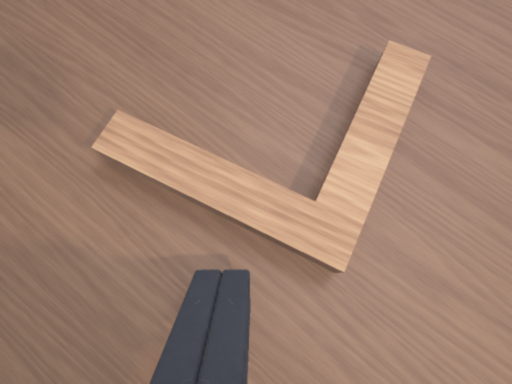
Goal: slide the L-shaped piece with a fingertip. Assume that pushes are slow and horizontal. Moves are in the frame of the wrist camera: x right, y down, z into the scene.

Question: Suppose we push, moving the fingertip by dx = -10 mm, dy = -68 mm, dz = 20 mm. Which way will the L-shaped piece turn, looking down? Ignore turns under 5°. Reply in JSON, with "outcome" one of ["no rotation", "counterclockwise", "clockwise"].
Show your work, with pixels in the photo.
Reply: The push goes from [223, 289] to [209, 159].
In the photo, it goes mostly up.
The center of mass is at [289, 163].
The push's line passes left of the center of mass.
Pushing up, left of the center of mass, turns it clockwise.
Answer: {"outcome": "clockwise"}
